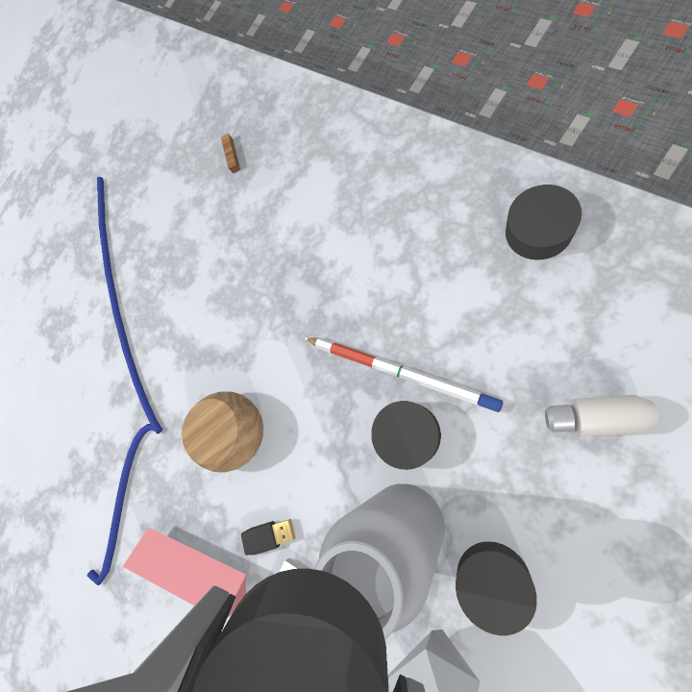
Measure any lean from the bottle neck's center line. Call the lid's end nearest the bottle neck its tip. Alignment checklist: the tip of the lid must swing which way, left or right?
right
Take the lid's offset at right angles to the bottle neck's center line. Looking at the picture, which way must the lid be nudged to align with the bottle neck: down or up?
Down
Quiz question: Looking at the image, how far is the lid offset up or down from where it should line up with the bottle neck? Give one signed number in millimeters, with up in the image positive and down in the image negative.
+4.2 mm
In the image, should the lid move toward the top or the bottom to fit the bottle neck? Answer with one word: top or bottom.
bottom
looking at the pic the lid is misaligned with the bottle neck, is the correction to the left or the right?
to the left
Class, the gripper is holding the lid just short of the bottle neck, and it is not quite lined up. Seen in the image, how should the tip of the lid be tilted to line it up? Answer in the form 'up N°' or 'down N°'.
down 7°
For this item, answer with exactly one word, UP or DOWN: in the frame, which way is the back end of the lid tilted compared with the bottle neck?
DOWN
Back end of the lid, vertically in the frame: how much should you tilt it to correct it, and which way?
7°, up
